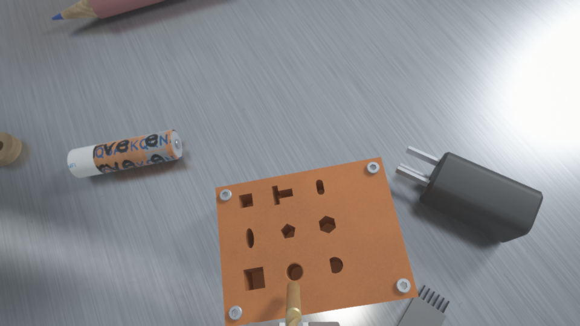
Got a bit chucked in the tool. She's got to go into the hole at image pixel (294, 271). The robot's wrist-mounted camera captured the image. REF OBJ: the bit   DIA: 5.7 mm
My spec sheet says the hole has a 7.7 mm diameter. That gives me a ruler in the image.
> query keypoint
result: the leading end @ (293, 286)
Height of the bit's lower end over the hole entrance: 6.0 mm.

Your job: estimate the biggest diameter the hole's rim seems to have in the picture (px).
17
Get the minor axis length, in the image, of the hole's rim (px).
16
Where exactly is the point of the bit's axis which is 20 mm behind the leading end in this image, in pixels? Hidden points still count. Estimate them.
(293, 303)
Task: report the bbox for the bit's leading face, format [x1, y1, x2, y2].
[288, 281, 298, 292]
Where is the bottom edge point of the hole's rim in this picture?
(294, 280)
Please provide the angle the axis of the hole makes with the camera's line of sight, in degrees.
8.0
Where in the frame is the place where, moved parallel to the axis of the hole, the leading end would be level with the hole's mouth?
(294, 287)
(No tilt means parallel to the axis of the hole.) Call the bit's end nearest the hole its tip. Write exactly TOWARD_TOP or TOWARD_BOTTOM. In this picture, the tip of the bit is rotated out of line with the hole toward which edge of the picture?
TOWARD_TOP
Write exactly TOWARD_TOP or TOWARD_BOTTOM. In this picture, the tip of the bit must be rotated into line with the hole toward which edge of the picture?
TOWARD_BOTTOM
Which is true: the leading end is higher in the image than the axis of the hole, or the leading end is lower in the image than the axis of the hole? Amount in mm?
6.9 mm lower
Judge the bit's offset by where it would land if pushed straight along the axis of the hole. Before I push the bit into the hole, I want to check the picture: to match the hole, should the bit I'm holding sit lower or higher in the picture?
higher
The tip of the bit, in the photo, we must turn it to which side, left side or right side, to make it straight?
right
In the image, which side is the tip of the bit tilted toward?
Left
